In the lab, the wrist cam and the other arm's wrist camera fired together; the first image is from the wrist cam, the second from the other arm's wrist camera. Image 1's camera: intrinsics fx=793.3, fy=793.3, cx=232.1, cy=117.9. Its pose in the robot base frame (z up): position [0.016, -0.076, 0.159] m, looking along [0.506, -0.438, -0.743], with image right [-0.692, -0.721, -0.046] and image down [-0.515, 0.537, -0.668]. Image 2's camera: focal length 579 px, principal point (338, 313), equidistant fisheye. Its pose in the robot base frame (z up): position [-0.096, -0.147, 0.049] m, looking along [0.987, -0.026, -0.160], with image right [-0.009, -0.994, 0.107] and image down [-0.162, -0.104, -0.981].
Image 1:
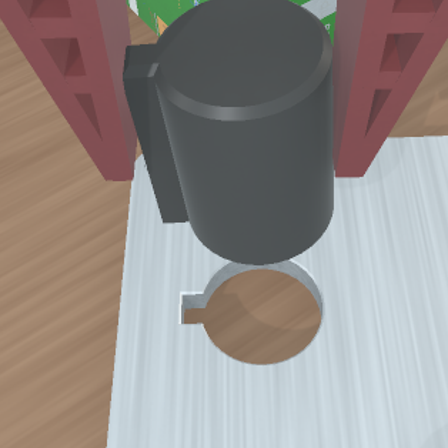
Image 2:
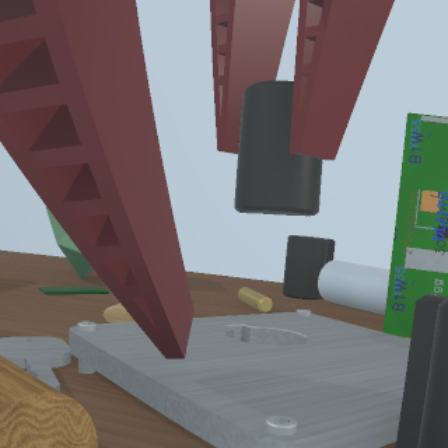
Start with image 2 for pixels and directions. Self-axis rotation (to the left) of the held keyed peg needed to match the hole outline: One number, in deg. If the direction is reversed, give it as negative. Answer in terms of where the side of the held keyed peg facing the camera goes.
0

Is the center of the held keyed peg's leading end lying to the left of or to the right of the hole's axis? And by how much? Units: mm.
0.5 mm left

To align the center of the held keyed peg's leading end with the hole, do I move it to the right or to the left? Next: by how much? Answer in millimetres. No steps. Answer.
0.5 mm right

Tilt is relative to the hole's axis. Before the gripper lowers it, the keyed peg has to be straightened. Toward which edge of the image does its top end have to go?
Right

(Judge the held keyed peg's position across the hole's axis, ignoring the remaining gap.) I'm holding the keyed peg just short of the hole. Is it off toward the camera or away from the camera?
It's off toward the camera.

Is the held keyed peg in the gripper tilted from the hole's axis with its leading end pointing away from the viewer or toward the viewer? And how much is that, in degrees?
2° toward

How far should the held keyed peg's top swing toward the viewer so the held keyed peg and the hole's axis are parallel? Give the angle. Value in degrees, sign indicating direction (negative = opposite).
2
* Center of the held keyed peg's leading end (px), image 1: (260, 205)
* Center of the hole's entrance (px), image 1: (261, 305)
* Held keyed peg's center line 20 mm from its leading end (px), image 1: (250, 128)
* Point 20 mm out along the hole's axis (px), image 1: (259, 252)
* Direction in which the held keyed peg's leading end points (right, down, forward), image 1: [0.10, 0.66, 0.74]
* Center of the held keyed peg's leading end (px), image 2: (276, 213)
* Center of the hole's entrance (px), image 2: (266, 335)
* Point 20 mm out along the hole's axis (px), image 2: (272, 269)
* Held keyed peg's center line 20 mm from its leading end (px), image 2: (281, 145)
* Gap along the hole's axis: 36.6 mm
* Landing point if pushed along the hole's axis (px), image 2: (265, 336)
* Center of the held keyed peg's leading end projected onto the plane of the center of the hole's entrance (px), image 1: (264, 310)
